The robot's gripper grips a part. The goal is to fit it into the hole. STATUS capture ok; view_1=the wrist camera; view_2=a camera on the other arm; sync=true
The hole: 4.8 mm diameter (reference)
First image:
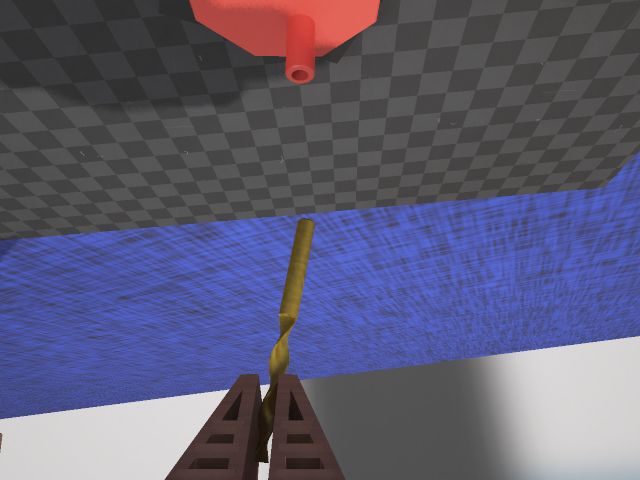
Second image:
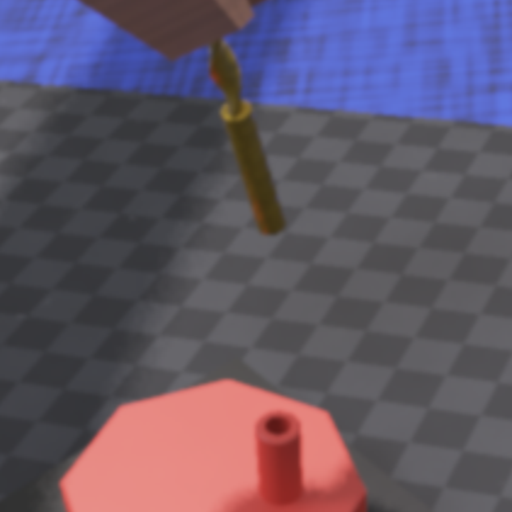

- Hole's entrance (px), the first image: (300, 75)
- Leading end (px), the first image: (306, 221)
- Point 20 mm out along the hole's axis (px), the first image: (299, 140)
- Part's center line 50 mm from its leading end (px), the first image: (265, 431)
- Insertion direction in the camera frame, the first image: [0.00, -0.97, 0.26]
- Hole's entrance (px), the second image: (277, 425)
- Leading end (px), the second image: (272, 227)
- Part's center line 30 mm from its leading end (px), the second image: (227, 82)
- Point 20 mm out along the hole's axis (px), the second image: (273, 342)
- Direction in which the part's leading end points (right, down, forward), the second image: [0.13, 0.61, 0.78]
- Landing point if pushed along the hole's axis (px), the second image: (281, 416)
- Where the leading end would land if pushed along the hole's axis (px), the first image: (308, 74)
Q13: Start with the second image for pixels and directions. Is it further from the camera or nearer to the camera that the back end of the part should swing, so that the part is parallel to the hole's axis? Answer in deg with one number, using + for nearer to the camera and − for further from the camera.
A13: -5
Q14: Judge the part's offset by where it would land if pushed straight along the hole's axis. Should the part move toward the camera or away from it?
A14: toward
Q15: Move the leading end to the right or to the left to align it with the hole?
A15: Left
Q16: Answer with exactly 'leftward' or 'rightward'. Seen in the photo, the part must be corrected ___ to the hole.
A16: leftward
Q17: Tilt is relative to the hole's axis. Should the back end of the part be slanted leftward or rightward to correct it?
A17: It should be slanted rightward.
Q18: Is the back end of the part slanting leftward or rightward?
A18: It slants leftward.
